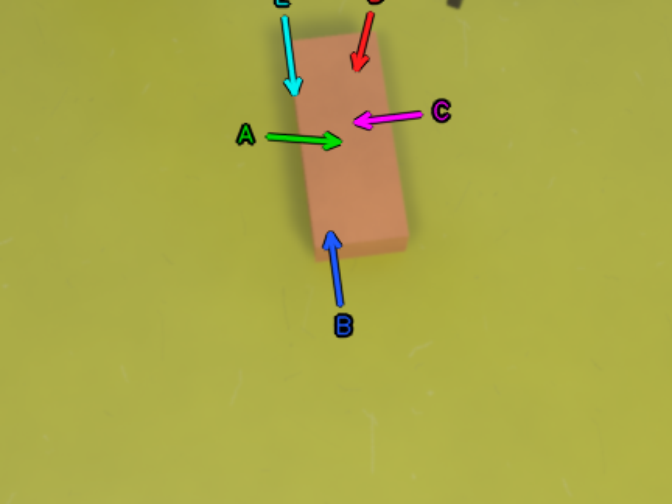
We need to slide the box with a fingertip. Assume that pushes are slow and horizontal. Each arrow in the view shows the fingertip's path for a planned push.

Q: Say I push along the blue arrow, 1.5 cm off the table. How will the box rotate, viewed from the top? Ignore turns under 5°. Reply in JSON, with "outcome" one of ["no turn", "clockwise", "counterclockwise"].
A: {"outcome": "no turn"}
